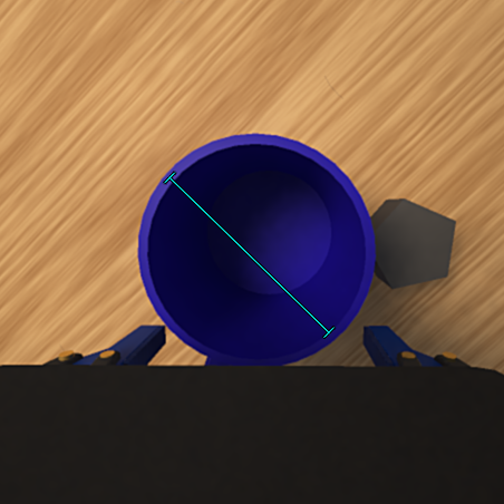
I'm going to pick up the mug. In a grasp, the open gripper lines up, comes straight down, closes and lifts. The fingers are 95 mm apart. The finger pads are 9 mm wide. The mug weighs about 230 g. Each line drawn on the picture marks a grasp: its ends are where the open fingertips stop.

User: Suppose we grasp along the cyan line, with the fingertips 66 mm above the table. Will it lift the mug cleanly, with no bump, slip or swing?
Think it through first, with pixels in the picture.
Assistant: Open fingertips: (169, 177) and (328, 332)
Way in: clear.
The fingers overlap it by 18 mm from their tips.
Width at the pads: 85 mm
Once gripped, the pads press on it head-on.
Weight: about 230 g
Center of mass: (262, 249), 1 mm horizontally from the middle of where it's gripped
The pads can hold that.
Answer: Yes
